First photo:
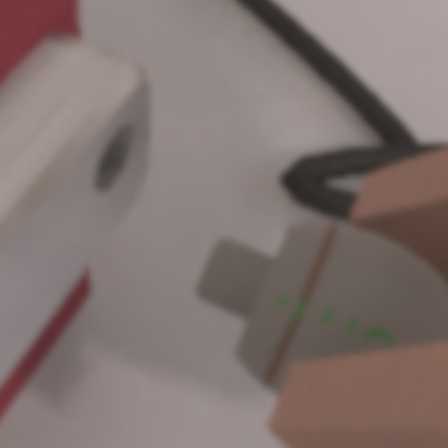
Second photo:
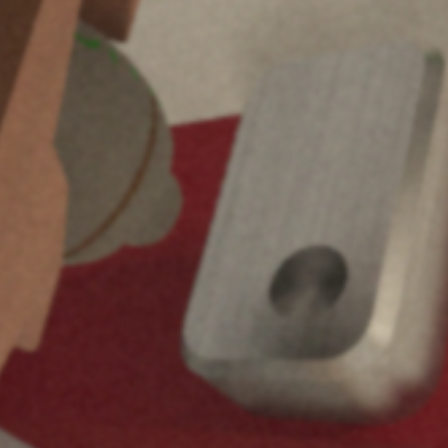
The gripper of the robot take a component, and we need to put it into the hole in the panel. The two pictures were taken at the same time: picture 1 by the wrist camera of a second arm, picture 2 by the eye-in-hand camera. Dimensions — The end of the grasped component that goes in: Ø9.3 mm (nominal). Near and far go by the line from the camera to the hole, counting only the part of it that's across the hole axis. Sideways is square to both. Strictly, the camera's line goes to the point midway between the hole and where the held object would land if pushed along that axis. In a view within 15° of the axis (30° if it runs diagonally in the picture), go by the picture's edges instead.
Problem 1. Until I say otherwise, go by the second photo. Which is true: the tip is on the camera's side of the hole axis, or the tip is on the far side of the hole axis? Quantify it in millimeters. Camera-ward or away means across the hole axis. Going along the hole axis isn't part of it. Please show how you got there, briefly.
The second photo: tip at (154, 212), hole at (307, 283)
The first photo: tip at (207, 265), hole at (114, 158)
Let g be the gap along the axis, d the offset away from the second photo's camera, and s the offset downward in the second photo
s ≈ 5.6 mm
In the second photo it looks 17.6 mm out along the axis: 0.66 g + 0.75 d - 0.02 s = 17.6
In the first photo it looks 17.3 mm out along the axis: 0.94 g + 0.1 d + 0.31 s = 17.3
Solving: g = 15.5 mm, d = 10.0 mm
=> Far side, 10.0 mm
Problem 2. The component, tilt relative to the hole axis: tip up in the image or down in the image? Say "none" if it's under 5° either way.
Up
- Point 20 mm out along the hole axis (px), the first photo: (252, 222)
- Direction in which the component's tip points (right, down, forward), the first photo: [-0.91, -0.38, 0.17]
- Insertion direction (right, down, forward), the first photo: [-0.87, -0.40, 0.28]
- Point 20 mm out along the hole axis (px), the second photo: (210, 193)
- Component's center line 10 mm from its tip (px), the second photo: (92, 174)
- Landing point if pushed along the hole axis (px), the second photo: (227, 275)
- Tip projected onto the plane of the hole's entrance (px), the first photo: (109, 218)
